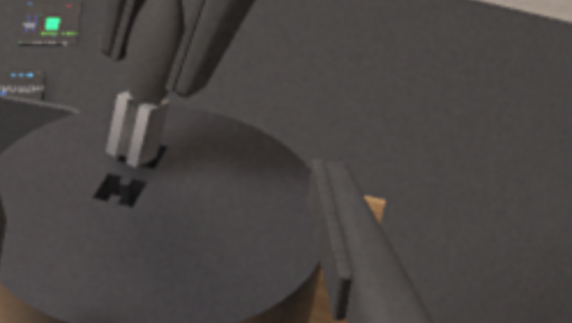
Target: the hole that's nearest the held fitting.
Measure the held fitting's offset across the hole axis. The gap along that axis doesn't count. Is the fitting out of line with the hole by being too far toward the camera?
Yes
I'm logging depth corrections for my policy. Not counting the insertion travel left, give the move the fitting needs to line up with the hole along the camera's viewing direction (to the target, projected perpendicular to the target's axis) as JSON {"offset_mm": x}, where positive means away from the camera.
{"offset_mm": 3.3}
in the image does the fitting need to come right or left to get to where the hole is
right
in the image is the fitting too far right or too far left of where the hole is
too far left
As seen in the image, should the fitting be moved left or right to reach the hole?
Right
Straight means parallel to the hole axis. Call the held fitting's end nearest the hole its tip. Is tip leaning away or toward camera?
toward
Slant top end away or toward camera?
toward
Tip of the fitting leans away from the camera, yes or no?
No
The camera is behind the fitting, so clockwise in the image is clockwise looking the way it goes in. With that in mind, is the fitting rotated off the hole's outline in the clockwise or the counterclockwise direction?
It's rotated off in the clockwise direction.
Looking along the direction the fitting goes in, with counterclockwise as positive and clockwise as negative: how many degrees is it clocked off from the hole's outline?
-15.0°
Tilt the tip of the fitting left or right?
Right
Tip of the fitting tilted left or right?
Left
